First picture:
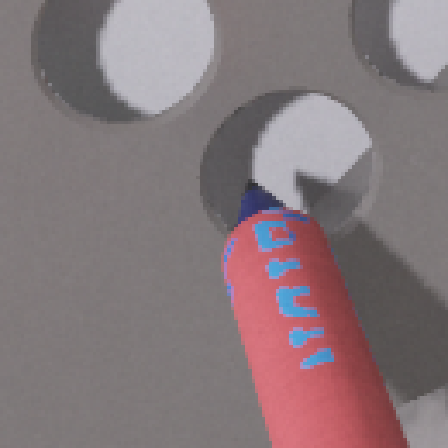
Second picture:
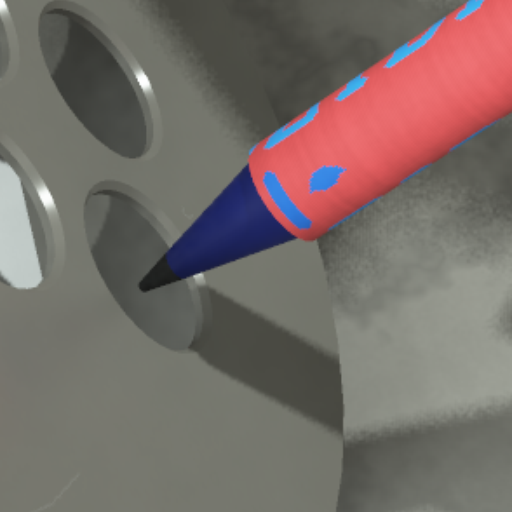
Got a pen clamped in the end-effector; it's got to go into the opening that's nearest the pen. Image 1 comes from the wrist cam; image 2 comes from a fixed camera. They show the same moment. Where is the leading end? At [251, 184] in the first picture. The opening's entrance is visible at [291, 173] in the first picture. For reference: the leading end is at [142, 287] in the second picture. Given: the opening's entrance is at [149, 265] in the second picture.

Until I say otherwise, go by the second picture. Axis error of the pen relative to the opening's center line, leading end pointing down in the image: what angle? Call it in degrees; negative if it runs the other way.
+1.6
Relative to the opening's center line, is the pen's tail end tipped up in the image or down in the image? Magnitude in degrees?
Up, 1.6 degrees
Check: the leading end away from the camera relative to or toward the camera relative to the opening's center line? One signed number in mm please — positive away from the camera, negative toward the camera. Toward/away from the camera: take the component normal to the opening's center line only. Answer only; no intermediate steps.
-4
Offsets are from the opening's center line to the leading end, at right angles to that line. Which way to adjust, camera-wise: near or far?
Far.
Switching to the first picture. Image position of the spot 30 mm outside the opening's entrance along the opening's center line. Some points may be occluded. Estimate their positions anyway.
[341, 322]
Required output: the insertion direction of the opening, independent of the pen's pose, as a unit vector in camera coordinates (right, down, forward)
[-0.24, -0.26, 0.93]
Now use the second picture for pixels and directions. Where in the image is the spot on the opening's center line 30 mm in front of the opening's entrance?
[412, 102]
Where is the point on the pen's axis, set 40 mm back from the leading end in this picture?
[498, 51]
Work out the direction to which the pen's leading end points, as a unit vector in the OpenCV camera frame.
[-0.78, 0.53, 0.35]
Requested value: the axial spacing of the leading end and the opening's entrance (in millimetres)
0 mm
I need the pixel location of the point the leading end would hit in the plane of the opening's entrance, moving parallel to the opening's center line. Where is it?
[140, 288]
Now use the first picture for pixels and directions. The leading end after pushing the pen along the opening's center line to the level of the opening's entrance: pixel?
[251, 183]
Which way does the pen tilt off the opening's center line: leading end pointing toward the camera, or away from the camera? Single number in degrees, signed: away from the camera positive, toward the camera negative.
+1.3
